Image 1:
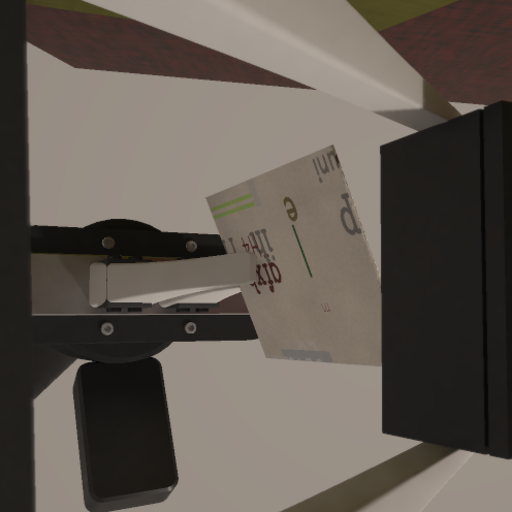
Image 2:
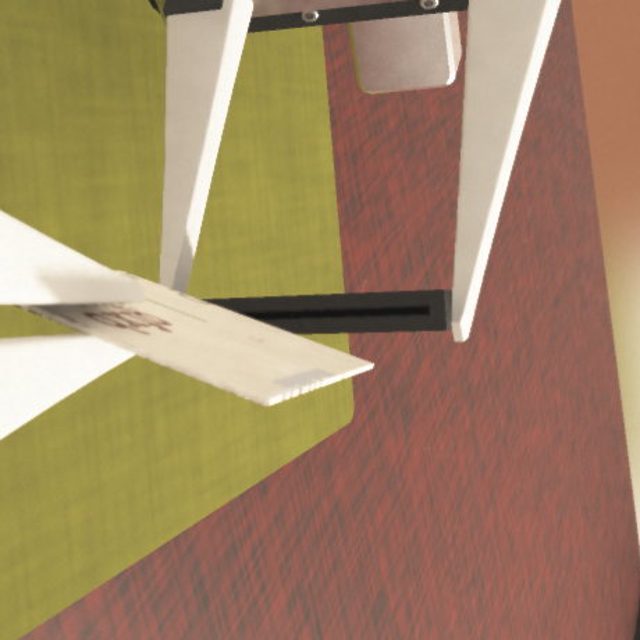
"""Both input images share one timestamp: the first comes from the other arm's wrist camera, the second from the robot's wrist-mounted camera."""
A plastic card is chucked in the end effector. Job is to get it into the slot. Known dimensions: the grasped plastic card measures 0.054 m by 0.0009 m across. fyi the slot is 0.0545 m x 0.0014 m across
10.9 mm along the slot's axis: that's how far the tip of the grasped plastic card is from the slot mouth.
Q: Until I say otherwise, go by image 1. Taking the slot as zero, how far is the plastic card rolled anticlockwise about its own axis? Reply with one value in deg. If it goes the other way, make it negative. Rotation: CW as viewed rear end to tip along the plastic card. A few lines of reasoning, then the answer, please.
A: Across its tip, its midline runs from (334,150) to (408,362)
Matched to the slot, that would run from (371,147) to (373,372)
So it's rolled about 22° clockwise
=> -22
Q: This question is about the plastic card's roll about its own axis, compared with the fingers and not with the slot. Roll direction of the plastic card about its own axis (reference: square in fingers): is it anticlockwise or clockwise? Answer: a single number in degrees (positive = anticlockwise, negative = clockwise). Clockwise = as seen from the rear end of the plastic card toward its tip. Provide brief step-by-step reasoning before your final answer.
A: Across its tip, its midline runs from (334,150) to (408,362)
Square in the fingers, that would run from (371,147) to (373,372)
So it's rolled about 22° clockwise
=> -22
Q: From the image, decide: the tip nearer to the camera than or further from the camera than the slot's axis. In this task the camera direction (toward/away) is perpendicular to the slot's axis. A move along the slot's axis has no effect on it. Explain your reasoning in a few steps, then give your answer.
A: Image 1: tip at (372,258), slot at (397,288)
Image 2: tip at (241,317), slot at (289,315)
Let g be the gap along the axis, d the offset away from image 1's camera, and s the offset downward in image 1
s ≈ -7.1 mm
In image 1 it looks 5.1 mm out along the axis: 0.52 g - 0.85 d - 0.03 s = 5.1
In image 2 it looks -0.1 mm across the axis (down is positive): 0.99 d + 0.14 s = -0.1
Solving: g = 10.9 mm, d = 0.9 mm
=> further
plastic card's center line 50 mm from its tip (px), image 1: (283,271)
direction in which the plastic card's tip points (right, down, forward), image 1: [0.54, -0.07, -0.84]
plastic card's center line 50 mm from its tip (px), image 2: (161,321)
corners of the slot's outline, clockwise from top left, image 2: (167,316), (422,307), (422,314), (168,322)
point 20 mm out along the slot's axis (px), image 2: (266,316)
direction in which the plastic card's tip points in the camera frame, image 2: [0.41, 0.06, 0.91]
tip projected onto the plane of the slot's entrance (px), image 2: (255,316)
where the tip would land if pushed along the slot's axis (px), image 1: (397,254)
